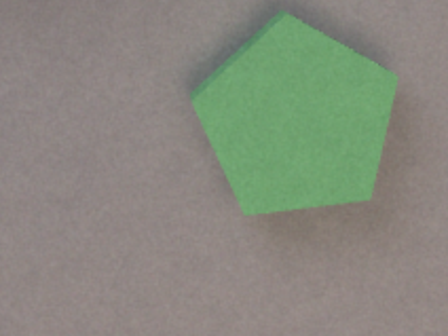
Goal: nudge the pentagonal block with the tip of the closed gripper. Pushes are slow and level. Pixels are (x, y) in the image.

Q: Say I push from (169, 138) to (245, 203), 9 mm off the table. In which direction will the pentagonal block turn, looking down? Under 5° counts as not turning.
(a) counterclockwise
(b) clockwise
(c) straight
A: a
